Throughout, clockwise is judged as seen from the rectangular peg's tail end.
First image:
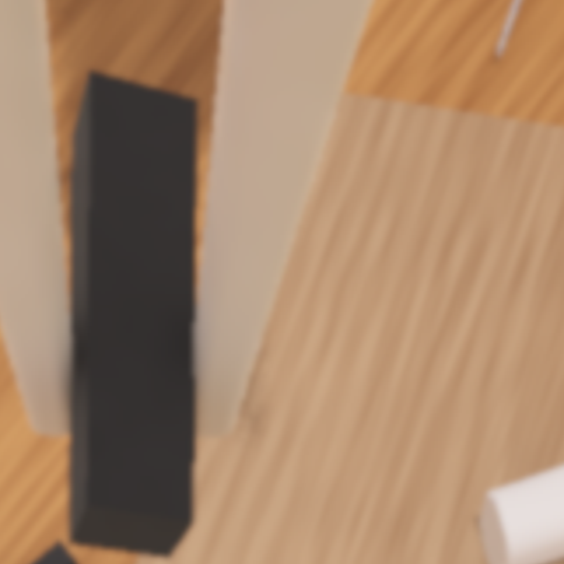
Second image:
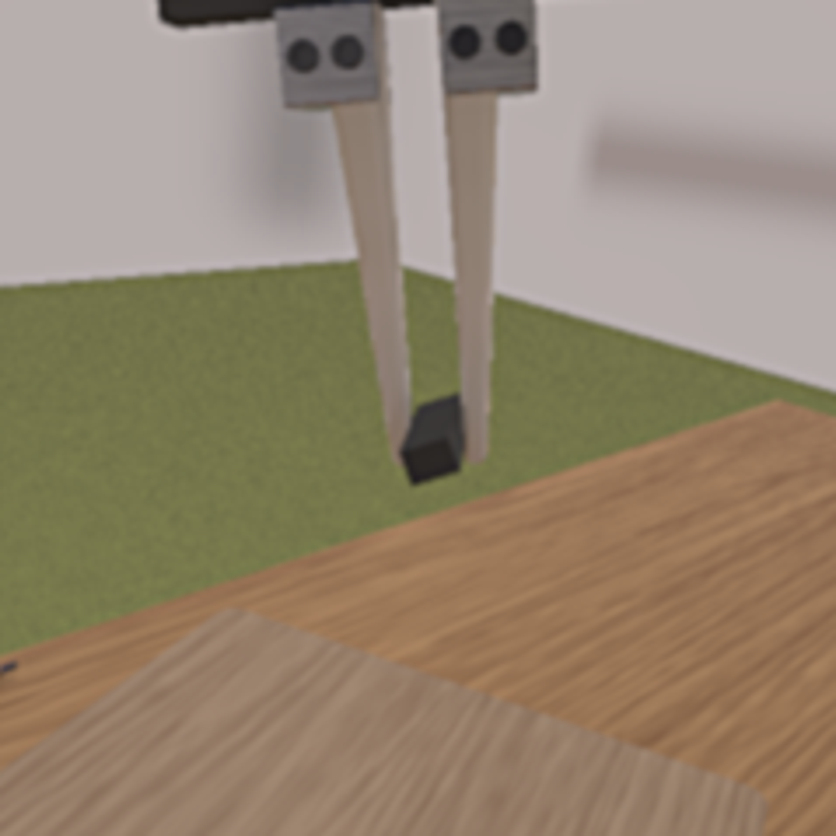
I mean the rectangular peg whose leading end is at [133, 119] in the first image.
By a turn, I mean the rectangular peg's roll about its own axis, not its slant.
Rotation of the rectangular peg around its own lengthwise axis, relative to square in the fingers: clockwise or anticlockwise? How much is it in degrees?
clockwise, 15°

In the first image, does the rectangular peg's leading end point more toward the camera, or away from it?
away

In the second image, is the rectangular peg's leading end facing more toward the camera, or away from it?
toward
